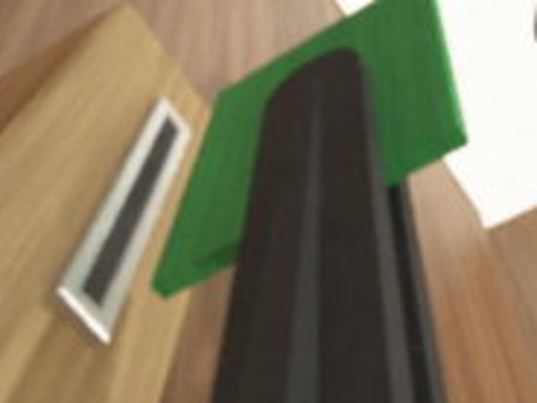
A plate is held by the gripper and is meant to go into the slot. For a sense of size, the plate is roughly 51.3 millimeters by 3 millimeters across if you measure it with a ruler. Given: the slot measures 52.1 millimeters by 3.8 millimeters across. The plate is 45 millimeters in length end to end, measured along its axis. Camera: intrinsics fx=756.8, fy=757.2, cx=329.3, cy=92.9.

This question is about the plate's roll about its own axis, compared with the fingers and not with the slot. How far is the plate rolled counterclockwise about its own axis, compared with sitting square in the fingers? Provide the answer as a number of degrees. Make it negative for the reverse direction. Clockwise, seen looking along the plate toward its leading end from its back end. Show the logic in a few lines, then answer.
Across its leading end, its midline runs from (189, 170) to (201, 184)
Square in the fingers, that would run from (189, 171) to (201, 184)
So it's rolled about 2° clockwise
=> -2
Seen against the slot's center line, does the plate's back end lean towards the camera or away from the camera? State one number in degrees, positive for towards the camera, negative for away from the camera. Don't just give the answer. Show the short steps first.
Leading end at (195, 177)
30 mm back along its center line: (355, 87)
If it were straight, that would be at (360, 88)
The difference has a component of 2.8 px towards the camera
At about 1.37 px/mm, that's 2.8 / 1.37 = 2.0 mm
Its back end leans asin(2.0 / 30) = 4° that way, so its leading end points away from the camera
=> 4
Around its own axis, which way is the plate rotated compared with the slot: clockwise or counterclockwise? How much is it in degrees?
3 deg counterclockwise
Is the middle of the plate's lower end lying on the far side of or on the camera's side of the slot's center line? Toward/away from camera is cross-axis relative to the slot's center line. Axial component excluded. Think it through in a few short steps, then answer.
Leading end at (195, 177), slot at (141, 192)
Gap along the axis ≈ 10.7 mm
Pushed straight in, it lands at (141, 206)
Its miss has a component of 6.4 px towards the camera
Scale that way ≈ 3.17 px/mm
Offset = 6.4 / 3.17 = 2.0 mm
=> Camera's side
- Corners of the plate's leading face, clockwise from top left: (218, 92), (227, 104), (163, 301), (147, 286)
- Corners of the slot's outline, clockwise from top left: (168, 112), (180, 128), (101, 309), (83, 289)
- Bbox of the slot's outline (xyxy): [83, 112, 180, 309]
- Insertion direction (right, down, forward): [-0.85, 0.46, 0.24]
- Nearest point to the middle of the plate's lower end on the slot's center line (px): (194, 163)
